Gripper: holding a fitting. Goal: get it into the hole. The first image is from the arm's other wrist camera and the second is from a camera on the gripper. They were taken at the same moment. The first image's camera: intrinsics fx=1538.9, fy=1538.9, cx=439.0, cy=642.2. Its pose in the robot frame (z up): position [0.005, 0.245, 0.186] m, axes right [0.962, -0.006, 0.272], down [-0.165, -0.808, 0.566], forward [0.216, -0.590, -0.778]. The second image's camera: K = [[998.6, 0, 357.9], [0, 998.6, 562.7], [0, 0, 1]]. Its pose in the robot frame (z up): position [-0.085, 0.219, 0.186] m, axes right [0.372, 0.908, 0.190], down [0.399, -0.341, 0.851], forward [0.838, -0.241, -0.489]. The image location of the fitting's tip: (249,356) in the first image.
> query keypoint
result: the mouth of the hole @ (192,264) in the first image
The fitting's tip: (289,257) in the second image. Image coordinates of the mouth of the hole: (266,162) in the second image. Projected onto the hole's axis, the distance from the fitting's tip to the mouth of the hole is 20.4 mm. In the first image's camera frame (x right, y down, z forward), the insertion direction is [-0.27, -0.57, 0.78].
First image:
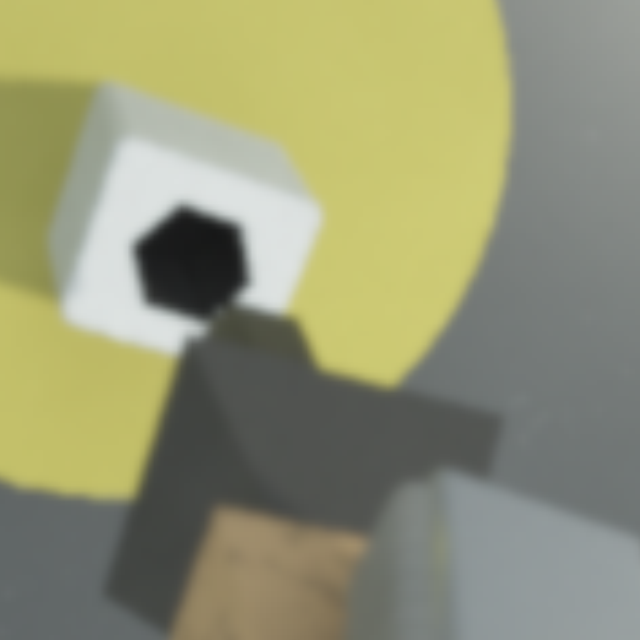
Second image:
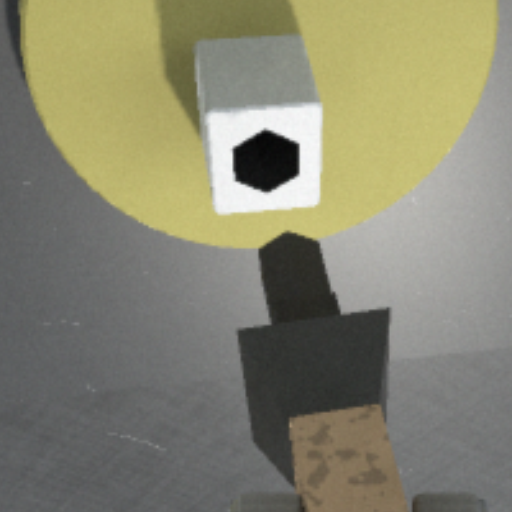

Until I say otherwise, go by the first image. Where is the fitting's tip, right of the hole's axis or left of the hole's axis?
right
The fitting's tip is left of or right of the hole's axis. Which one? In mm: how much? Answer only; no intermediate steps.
right, 1.6 mm
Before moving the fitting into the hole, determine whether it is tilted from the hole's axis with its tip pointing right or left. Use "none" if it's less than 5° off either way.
none
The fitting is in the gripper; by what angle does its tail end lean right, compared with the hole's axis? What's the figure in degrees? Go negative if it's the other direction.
-1.2
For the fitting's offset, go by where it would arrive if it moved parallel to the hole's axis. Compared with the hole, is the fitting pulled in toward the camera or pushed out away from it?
Pushed out
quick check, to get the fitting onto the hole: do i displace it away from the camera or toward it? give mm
toward the camera, 0.7 mm
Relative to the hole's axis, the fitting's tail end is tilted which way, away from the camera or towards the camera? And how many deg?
towards, 1.2°
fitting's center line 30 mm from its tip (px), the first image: (315,537)
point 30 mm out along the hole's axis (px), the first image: (248,408)
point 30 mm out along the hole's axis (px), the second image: (295,294)
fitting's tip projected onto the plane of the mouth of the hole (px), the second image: (269,170)
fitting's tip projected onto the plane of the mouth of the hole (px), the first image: (211,265)
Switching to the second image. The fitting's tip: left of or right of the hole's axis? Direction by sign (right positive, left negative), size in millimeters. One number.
0.3
